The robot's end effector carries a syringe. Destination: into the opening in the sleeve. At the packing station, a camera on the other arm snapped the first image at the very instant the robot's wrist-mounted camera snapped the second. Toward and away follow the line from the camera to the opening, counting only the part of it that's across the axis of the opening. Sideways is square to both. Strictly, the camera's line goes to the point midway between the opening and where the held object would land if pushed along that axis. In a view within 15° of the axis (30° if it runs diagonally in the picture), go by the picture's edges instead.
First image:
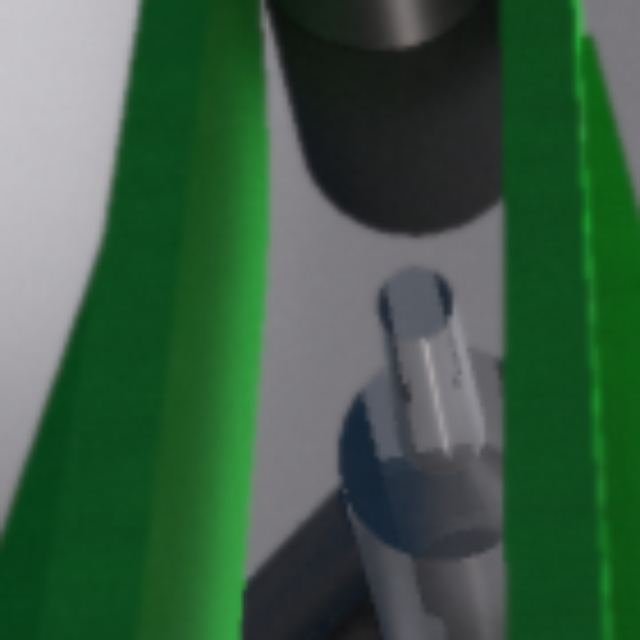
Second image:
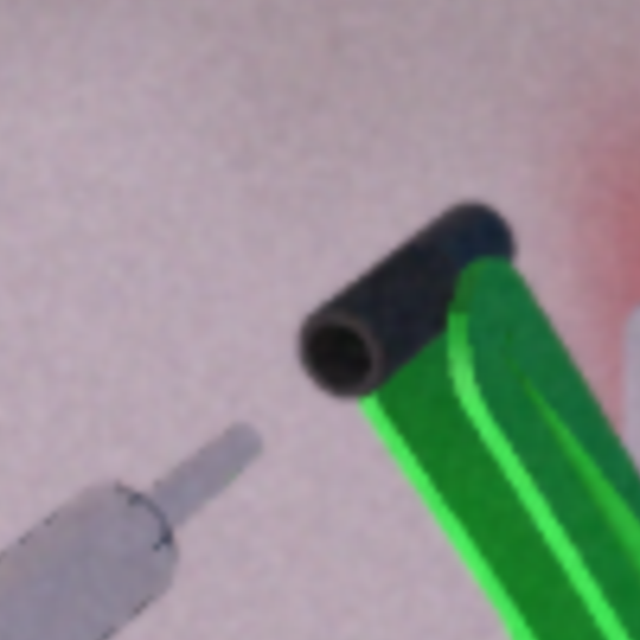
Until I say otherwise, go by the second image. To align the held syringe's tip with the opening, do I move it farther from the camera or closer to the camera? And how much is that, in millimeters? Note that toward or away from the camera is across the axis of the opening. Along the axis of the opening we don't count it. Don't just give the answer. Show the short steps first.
The second image: tip at [246, 440], opening at [339, 355]
The first image: tip at [415, 303], opening at [417, 124]
Let g be the gap along the axis, d the offset away from the second image's camera, and s the offset downward in the second image
s ≈ 0.6 mm
In the second image it looks 11.0 mm out along the axis: 0.58 g + 0.81 d = 11.0
In the first image it looks -1.5 mm across the axis (right is positive): 0.78 d - 0.62 s = -1.5
Solving: g = 21.0 mm, d = -1.4 mm
=> farther, 1.4 mm
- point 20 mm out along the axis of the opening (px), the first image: [449, 298]
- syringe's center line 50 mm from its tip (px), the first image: [479, 623]
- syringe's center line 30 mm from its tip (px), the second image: [56, 595]
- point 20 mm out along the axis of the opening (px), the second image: [237, 438]
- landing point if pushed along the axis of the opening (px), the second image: [352, 353]
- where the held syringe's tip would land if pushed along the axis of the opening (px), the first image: [378, 122]
